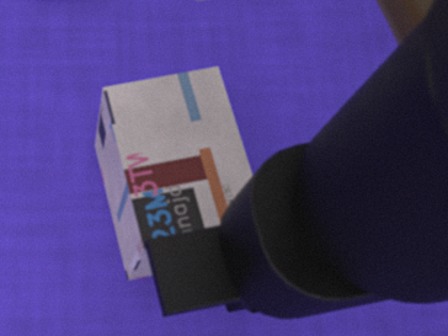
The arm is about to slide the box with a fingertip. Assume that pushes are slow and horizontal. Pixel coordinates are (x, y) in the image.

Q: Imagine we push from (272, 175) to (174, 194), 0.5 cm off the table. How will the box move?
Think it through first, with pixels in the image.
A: In the image, it goes mostly left.
The center of mass is at (170, 180). Projected to the push's height, it's at (161, 197).
The push's line passes through the center of mass.
Pushing left, through the center of mass, slides it with almost no turn.
Answer: It slides along with almost no turn.
